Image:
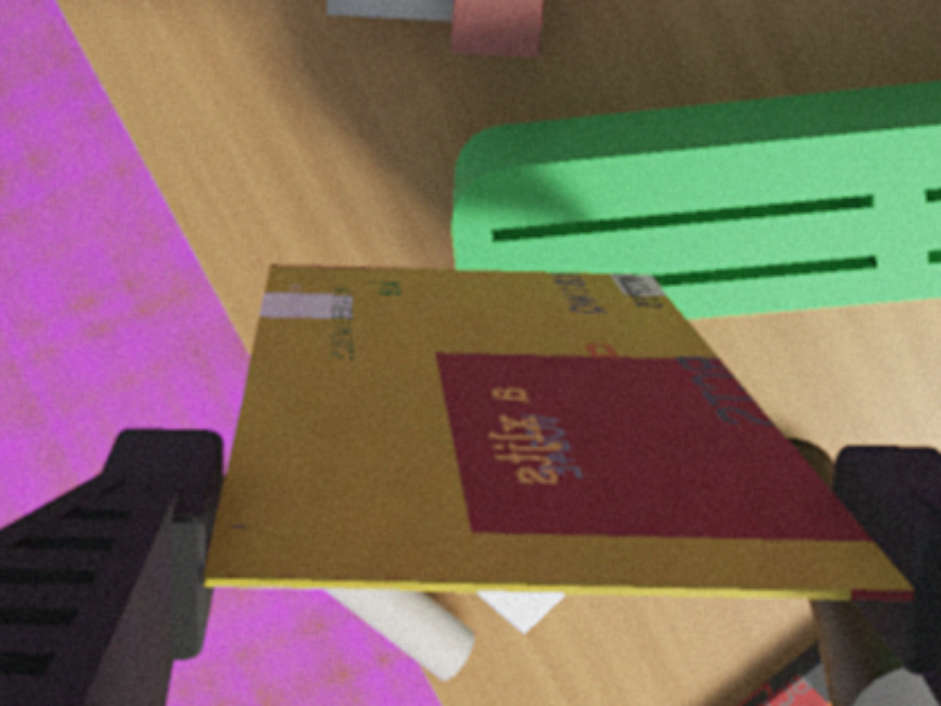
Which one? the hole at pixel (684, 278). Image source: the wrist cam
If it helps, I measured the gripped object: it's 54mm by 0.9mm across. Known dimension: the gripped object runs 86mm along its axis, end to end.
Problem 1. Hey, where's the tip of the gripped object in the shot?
(460, 271)
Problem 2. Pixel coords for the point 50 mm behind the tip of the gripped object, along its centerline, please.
(502, 406)
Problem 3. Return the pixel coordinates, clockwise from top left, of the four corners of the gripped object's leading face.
(279, 264), (639, 273), (639, 279), (279, 270)
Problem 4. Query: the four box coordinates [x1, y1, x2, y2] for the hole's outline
[498, 254, 875, 301]
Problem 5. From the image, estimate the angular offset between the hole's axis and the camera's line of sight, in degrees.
19 degrees
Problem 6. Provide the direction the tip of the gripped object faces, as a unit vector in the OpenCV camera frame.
[-0.01, -0.17, 0.98]
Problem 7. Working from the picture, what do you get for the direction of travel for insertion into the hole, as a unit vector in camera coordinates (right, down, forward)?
[0.08, -0.19, 0.98]
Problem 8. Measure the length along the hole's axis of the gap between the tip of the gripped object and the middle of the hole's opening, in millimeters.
9.2 mm
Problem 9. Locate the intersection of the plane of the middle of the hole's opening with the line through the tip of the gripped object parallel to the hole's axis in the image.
(460, 253)
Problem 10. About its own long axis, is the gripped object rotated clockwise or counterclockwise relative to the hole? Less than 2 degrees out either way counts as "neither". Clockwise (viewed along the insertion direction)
clockwise
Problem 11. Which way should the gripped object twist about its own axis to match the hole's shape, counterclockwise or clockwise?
counterclockwise
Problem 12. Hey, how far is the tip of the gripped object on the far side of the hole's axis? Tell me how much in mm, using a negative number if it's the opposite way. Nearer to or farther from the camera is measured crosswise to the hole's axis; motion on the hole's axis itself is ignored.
-12.5
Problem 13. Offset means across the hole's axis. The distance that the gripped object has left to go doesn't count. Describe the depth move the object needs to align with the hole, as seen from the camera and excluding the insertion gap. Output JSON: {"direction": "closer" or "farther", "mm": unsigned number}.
{"direction": "farther", "mm": 12.5}
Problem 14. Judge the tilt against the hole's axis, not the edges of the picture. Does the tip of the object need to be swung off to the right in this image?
Yes.
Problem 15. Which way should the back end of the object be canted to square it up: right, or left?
It should be canted left.
